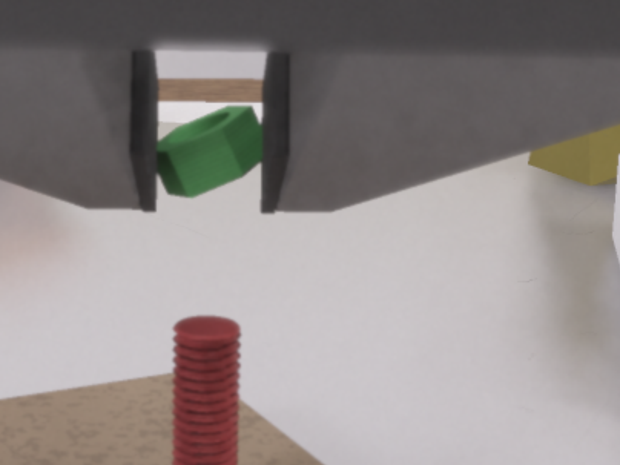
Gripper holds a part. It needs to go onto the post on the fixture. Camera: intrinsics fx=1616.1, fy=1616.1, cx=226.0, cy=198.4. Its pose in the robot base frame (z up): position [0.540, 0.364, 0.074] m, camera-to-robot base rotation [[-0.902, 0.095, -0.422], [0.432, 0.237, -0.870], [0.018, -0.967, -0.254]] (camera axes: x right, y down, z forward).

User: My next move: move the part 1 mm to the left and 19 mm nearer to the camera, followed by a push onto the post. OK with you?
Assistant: Not yet. Tilt the part's tail end 25° to the right, pivoting on its leading end. Then make that move, and guide it straight on.

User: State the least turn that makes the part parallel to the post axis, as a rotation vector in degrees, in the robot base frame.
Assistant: [-11, -23, 0]

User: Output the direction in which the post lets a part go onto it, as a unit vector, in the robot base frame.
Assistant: [0.00, 0.00, -1.00]

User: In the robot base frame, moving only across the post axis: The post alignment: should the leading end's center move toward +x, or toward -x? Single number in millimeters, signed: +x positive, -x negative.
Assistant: +9

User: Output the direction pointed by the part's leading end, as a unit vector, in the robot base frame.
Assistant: [-0.38, 0.19, -0.90]

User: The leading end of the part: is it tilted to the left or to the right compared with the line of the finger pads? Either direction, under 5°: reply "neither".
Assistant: Right

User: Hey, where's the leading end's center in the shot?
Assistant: [220, 175]

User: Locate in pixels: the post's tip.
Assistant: [207, 325]

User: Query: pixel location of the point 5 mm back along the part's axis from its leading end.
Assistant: [199, 128]

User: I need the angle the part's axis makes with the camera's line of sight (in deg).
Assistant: 78

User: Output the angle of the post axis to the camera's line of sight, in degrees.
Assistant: 71

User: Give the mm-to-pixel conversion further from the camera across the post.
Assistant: 3.8

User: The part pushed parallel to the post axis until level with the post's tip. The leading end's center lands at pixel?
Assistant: [219, 262]

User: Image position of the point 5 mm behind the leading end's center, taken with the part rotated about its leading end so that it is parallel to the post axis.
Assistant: [221, 123]
